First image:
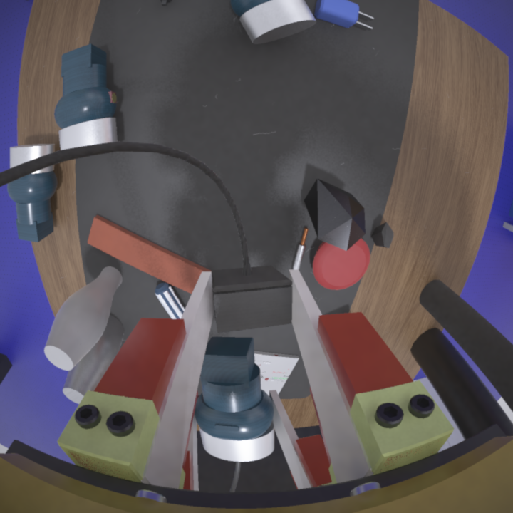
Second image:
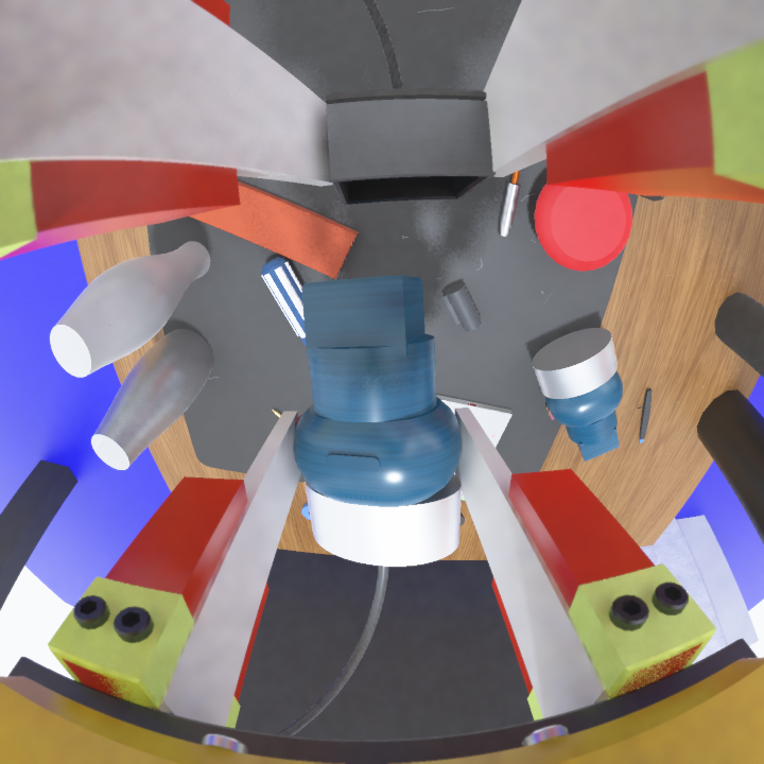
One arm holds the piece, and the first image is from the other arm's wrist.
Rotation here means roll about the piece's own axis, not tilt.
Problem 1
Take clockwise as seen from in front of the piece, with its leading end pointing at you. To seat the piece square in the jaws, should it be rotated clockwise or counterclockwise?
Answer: counterclockwise

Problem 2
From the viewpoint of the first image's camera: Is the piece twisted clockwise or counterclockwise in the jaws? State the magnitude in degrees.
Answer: 17° clockwise
